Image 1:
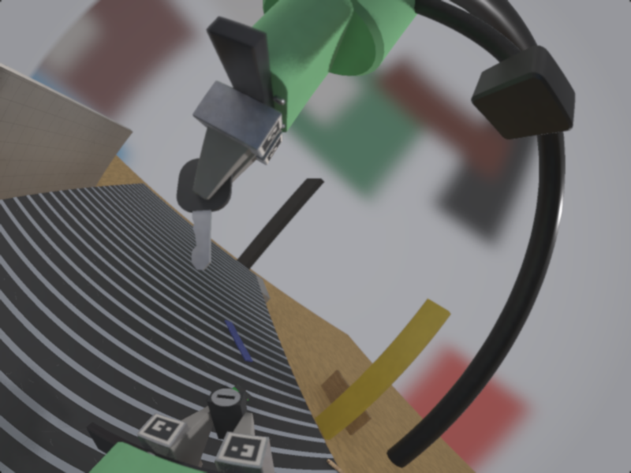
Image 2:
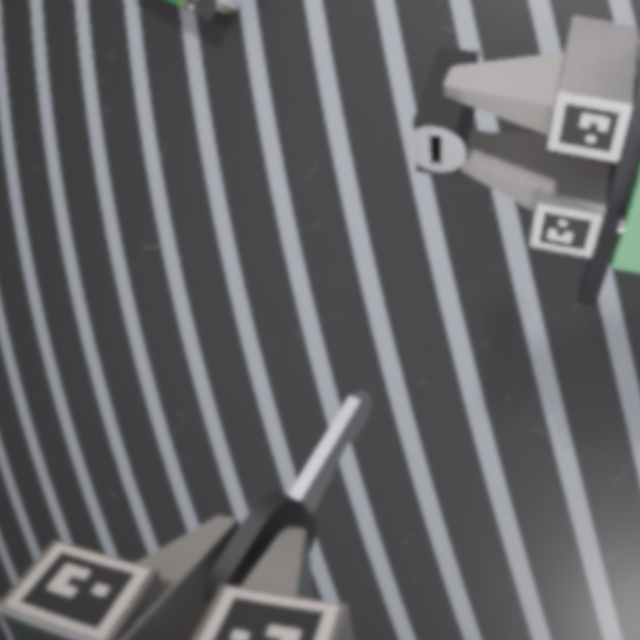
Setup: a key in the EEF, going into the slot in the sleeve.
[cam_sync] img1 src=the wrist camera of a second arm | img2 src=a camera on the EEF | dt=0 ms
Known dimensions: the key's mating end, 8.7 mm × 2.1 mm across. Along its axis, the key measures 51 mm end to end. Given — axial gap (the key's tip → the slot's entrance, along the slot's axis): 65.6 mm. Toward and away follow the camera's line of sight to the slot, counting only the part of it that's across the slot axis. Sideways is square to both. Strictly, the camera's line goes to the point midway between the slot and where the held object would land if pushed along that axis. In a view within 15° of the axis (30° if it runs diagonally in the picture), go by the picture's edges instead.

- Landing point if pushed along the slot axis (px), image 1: (218, 396)
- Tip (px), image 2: (366, 395)

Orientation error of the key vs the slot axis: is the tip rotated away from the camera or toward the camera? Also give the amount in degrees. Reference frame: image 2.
Toward, 6 degrees

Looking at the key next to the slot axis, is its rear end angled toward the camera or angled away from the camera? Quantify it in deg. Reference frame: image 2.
Away, 6 degrees

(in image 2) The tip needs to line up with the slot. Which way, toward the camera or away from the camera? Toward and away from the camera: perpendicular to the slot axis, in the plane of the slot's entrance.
Toward
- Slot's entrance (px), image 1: (225, 397)
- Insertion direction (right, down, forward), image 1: [0.00, 1.00, 0.05]
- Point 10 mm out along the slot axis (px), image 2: (426, 178)
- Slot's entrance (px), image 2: (435, 149)
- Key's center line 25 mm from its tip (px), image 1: (202, 212)
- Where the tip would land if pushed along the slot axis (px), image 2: (436, 161)

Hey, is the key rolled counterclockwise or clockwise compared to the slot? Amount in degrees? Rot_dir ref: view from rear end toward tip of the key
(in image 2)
Counterclockwise, 2 degrees
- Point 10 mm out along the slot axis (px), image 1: (222, 381)

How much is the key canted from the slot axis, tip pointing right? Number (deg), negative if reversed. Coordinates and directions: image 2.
+13
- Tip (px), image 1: (200, 269)

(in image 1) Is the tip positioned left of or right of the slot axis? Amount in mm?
Left, 4 mm
